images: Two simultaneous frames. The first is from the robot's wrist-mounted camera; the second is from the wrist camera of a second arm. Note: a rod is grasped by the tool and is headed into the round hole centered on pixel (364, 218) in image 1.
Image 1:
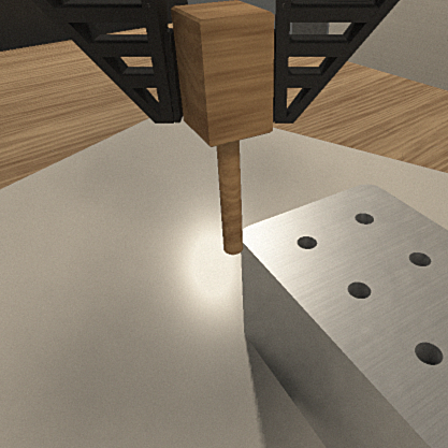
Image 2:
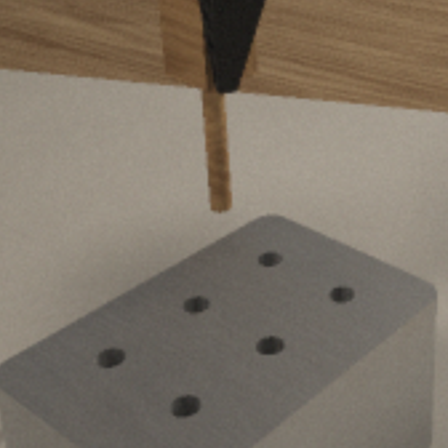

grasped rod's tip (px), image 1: (233, 248)
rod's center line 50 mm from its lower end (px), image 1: (223, 58)
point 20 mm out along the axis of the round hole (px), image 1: (374, 161)
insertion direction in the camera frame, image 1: [0.00, 0.82, 0.58]
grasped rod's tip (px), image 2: (221, 207)
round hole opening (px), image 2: (342, 294)
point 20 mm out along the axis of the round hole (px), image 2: (340, 215)
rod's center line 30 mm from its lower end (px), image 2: (213, 95)
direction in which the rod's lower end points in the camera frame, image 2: [-0.02, 0.91, 0.40]
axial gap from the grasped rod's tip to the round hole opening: 4 mm
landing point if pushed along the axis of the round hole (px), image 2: (222, 220)
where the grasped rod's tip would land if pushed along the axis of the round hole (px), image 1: (233, 259)

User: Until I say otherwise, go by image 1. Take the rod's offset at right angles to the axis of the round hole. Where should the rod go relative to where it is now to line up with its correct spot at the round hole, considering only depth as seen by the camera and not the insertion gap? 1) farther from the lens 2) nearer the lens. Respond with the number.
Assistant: 1

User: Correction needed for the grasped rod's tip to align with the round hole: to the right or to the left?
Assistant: right

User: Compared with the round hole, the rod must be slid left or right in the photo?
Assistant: Right

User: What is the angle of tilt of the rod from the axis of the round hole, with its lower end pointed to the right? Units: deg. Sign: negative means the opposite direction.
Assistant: 0

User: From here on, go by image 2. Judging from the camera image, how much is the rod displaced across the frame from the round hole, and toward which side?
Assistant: 27 mm toward the left

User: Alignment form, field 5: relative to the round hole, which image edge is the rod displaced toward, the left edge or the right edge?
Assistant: Left edge
